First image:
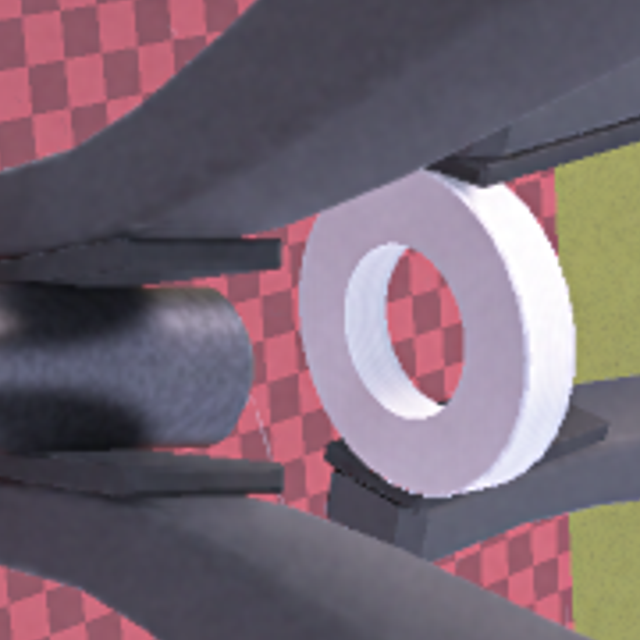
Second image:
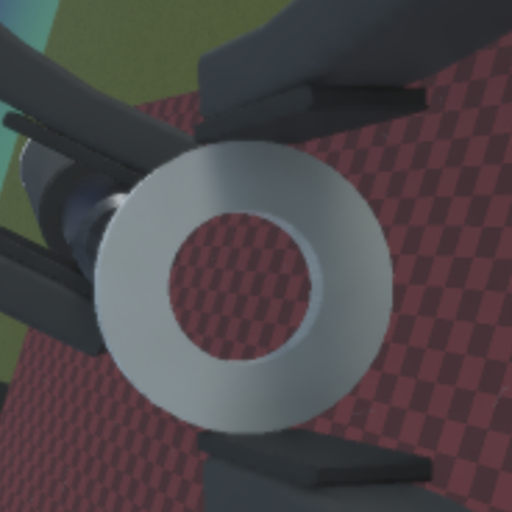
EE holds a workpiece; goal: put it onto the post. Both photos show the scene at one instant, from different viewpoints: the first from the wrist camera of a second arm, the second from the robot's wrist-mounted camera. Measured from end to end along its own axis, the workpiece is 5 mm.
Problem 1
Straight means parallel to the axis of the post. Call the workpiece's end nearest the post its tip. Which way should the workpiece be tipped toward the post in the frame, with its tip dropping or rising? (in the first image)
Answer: rising

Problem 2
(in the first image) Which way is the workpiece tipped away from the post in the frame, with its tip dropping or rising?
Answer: dropping

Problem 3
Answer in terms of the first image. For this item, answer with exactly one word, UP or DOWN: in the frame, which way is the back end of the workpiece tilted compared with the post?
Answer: UP

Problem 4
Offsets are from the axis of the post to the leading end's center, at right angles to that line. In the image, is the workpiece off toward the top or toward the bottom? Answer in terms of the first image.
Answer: Top

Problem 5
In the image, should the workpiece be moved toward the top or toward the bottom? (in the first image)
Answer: Bottom

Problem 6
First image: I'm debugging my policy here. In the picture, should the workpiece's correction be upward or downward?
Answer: Downward

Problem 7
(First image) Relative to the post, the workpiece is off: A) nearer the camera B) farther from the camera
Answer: B

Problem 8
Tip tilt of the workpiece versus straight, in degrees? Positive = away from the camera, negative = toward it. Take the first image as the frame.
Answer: +3°
